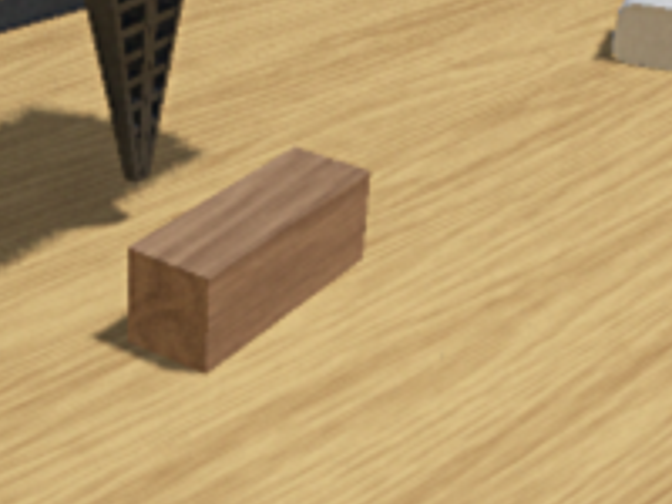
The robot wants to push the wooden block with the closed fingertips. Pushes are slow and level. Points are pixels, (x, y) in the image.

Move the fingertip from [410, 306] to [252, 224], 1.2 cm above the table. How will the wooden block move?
It slides, and turns counterclockwise by about 30° (seen from above).
